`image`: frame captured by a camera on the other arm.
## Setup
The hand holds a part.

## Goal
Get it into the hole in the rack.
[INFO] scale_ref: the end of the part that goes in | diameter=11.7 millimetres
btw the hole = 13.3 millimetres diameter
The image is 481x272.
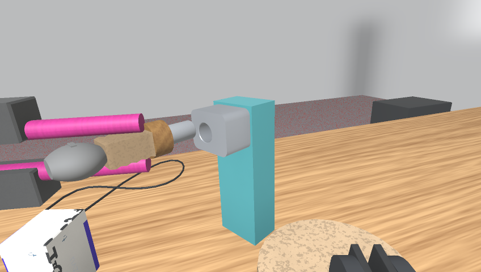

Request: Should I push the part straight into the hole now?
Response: Not yet. Move the part 5 mm down in the image. Then guide it straight in.
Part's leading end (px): [190, 129]
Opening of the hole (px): [205, 133]
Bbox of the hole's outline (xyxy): [198, 123, 211, 142]
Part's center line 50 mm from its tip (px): [107, 152]
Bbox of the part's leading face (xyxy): [185, 120, 196, 137]
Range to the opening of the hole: 17.0 cm
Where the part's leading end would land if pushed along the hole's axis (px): [202, 125]
